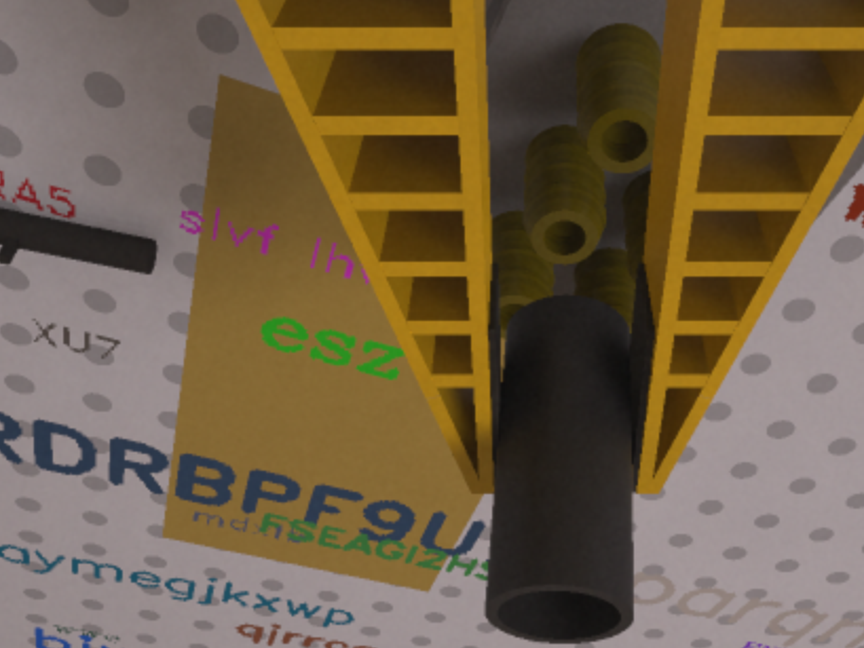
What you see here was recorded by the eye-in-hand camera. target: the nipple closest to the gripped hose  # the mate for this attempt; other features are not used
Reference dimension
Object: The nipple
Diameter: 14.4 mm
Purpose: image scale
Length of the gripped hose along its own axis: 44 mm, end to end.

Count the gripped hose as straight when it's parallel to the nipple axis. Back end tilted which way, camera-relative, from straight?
Away from the camera.

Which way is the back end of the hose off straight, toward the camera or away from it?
Away from the camera, by 6°.

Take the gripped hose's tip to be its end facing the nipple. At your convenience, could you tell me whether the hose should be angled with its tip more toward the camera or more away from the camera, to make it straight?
Away

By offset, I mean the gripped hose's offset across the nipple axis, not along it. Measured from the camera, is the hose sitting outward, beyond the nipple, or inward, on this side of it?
Inward

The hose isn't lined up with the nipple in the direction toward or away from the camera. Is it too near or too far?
Too near

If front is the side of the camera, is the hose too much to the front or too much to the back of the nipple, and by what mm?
Too much to the front, 5.0 mm.

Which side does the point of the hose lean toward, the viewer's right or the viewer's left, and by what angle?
The viewer's right, 2°

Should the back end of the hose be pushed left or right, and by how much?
Right, 2°

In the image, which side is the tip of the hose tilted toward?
Right
